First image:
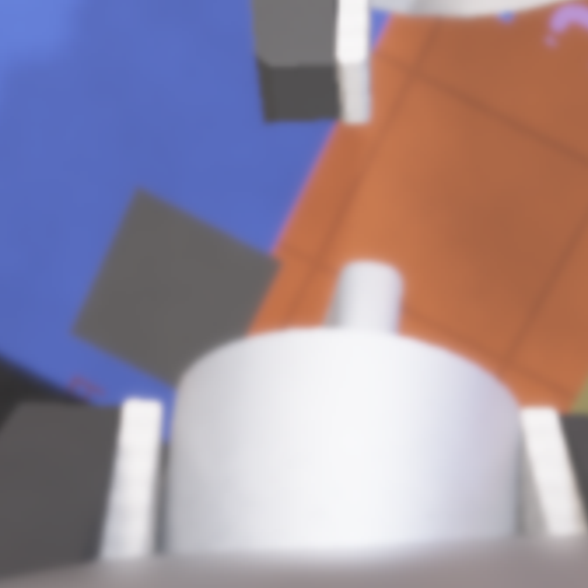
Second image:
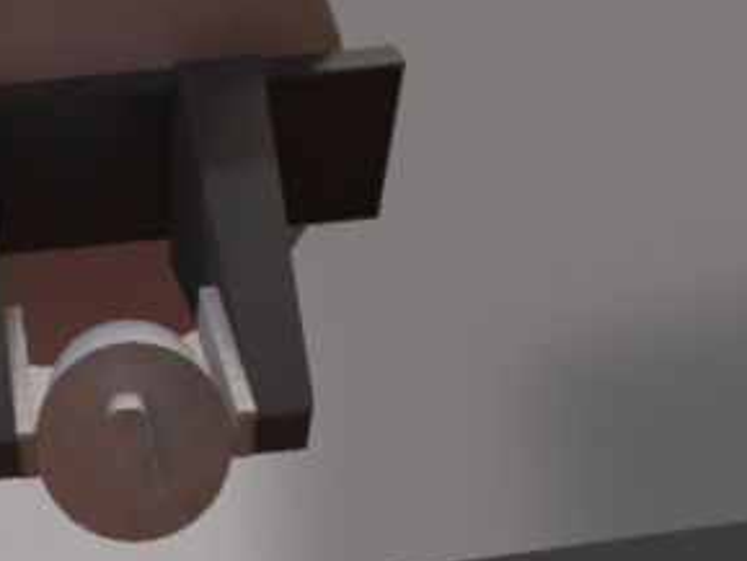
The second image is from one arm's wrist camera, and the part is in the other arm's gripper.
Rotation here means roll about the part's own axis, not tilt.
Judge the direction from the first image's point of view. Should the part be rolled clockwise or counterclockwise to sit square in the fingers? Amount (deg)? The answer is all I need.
counterclockwise, 7°
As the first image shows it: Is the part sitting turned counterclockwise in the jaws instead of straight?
no
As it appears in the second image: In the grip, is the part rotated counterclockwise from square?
yes
